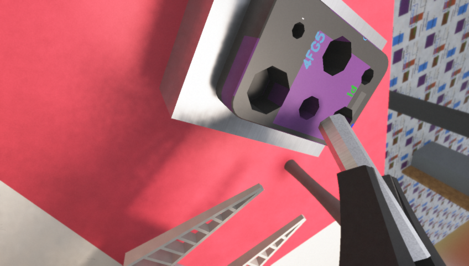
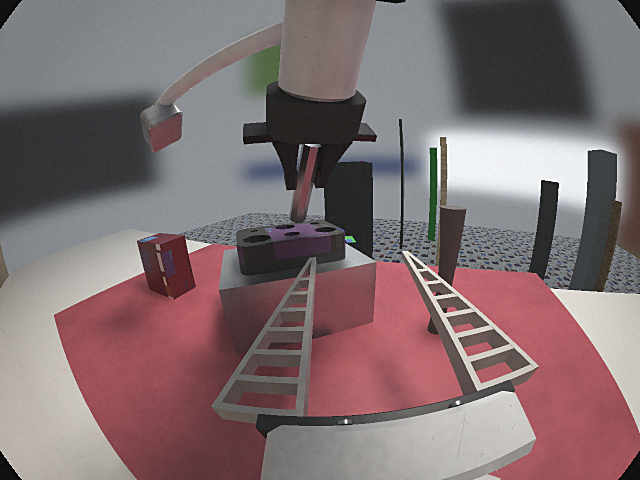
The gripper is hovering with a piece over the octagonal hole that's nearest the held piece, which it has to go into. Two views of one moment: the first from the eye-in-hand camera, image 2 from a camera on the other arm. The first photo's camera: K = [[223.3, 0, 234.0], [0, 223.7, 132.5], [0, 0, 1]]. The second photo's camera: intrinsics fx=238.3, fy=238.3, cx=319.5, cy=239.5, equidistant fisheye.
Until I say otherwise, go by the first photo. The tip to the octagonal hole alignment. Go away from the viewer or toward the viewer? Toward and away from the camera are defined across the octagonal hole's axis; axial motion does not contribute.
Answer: toward

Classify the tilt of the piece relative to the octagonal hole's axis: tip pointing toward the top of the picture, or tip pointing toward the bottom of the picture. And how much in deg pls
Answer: up, 28 degrees

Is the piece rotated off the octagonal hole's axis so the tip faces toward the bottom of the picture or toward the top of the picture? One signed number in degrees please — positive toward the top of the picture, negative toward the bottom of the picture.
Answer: 28
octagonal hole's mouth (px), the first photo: [309, 108]
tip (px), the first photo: [330, 122]
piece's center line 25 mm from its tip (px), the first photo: [352, 160]
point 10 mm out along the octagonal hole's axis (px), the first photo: [320, 114]
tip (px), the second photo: [297, 218]
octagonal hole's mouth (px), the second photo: [292, 233]
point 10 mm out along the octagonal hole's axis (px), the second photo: [291, 223]
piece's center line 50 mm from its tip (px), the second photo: [307, 168]
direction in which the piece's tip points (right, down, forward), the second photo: [-0.21, 0.73, 0.65]
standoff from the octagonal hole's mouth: 14.6 mm
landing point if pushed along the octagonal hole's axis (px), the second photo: [298, 233]
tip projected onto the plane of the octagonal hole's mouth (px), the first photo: [313, 113]

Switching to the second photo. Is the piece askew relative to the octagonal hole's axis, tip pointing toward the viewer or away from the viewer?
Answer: away

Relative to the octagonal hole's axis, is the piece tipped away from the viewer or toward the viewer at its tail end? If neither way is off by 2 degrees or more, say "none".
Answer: toward
